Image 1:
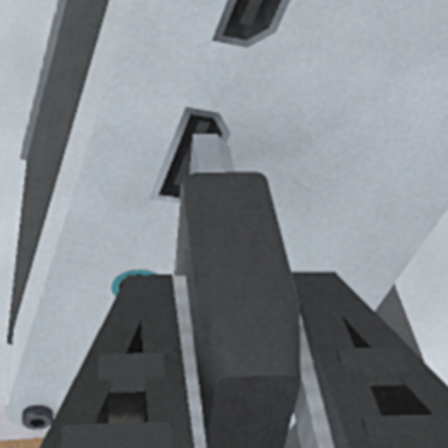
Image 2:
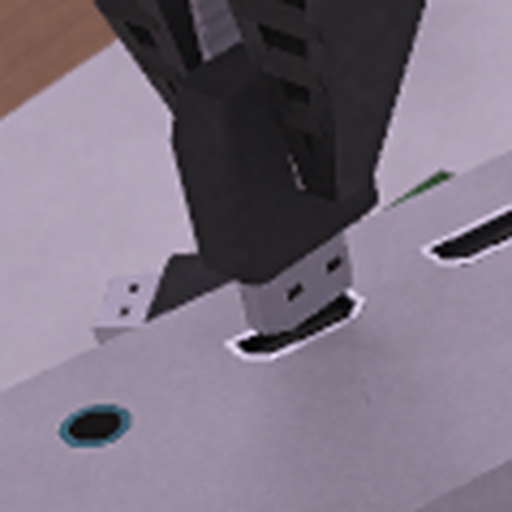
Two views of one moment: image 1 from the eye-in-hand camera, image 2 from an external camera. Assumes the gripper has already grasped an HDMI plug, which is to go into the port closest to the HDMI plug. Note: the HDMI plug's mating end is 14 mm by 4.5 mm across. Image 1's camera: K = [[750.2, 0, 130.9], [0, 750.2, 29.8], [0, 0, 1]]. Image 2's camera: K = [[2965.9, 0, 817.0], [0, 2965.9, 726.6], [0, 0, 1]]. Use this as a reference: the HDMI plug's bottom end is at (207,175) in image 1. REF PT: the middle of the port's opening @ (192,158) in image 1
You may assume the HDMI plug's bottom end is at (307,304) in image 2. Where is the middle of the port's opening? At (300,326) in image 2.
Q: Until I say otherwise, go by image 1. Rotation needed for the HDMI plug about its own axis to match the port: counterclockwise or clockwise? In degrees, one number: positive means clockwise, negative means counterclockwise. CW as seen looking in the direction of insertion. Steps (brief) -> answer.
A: Across its tip, its midline runs from (189,175) to (225,174)
Matched to the port, that would run from (190,172) to (224,178)
So it's rolled about 14° counterclockwise
Answer: 14
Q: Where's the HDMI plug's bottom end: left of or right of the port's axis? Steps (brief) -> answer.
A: Tip at (207,175), port at (192,158)
Gap along the axis ≈ 3.3 mm
Pushed straight in, it lands at (204,156)
Its miss has a component of 12.6 px right
Scale that way ≈ 7.92 px/mm
Offset = 12.6 / 7.92 = 1.6 mm
Answer: Right
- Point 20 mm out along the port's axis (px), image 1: (211,294)
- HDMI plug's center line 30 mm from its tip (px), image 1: (248,417)
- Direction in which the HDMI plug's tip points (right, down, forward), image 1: [-0.04, -0.56, 0.82]
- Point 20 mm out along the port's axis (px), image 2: (265,172)
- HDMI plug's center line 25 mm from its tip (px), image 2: (263,106)
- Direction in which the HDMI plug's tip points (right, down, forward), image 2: [0.07, 0.74, 0.67]
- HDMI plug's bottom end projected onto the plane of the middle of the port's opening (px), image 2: (312,328)
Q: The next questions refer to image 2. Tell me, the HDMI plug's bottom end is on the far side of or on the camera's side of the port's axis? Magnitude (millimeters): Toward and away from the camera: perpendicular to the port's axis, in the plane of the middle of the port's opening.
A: Camera's side, 0.9 mm
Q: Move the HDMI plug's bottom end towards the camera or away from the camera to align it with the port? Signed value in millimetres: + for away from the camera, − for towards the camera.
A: 0.9
